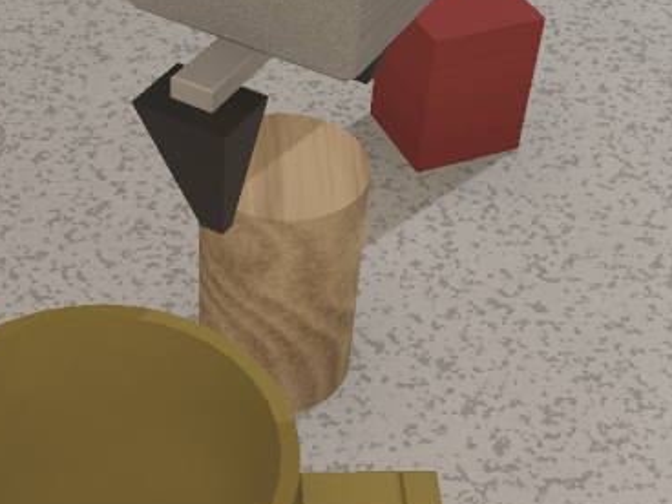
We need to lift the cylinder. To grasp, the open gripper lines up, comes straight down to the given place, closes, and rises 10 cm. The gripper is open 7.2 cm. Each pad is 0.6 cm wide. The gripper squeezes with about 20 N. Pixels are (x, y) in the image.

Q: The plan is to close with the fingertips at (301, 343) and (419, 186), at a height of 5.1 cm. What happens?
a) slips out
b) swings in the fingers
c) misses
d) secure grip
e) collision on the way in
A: a
